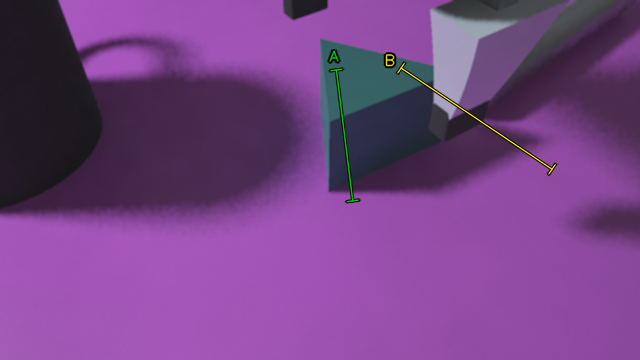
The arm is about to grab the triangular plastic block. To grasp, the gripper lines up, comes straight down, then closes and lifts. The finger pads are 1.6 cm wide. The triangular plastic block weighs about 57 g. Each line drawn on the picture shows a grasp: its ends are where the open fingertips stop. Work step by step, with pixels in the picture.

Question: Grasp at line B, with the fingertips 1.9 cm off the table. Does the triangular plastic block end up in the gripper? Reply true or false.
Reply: Open fingertips: (401, 68) and (552, 169)
Way in: clear.
The fingers overlap it by 2.0 cm from their tips.
They only catch its edge, so the first finger pushes it aside.
Answer: false
